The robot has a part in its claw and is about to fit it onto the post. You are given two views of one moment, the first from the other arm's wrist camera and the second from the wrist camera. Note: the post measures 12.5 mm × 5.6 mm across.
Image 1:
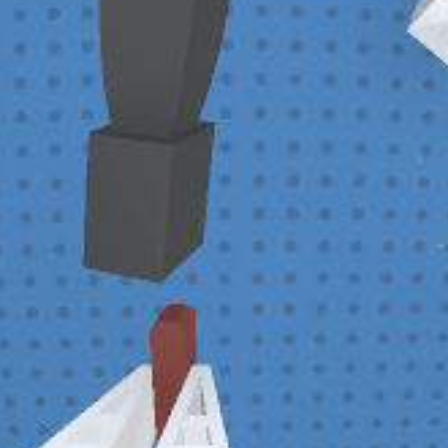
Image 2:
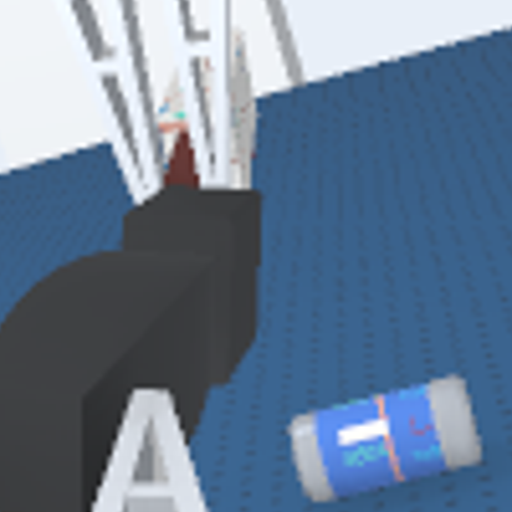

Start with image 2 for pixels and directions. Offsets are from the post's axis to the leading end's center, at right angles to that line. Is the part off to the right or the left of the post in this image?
The right

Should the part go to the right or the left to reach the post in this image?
The left

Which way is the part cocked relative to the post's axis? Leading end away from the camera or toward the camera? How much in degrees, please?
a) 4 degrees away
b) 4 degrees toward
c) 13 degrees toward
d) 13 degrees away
a

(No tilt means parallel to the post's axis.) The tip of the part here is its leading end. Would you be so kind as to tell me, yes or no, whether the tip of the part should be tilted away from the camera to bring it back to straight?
No

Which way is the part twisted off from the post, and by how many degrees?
Clockwise, 12°

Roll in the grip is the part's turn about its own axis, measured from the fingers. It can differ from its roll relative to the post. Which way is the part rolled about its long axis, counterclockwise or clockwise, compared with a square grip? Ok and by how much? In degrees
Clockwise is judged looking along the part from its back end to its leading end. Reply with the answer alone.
Clockwise, 3 degrees

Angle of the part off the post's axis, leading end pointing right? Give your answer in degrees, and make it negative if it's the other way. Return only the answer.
10

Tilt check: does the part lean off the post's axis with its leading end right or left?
Right
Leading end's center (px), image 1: (145, 254)
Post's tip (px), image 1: (172, 313)
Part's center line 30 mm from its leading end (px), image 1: (161, 64)
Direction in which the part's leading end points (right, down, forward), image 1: [-0.13, 0.89, 0.43]
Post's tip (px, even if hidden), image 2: (185, 247)
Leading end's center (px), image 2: (210, 263)
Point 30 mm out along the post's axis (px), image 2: (169, 324)
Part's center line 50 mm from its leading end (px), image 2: (108, 370)
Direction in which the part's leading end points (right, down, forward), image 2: [0.14, -0.27, 0.95]
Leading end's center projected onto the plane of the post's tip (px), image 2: (213, 241)
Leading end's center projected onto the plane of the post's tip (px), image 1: (148, 313)

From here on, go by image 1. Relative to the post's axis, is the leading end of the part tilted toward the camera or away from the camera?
Away
